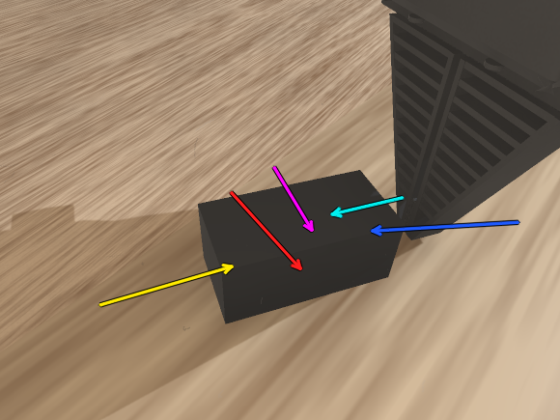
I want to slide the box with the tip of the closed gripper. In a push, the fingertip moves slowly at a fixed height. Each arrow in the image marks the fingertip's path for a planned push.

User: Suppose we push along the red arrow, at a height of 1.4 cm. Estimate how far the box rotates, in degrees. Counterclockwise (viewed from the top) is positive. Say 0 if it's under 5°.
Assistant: 32
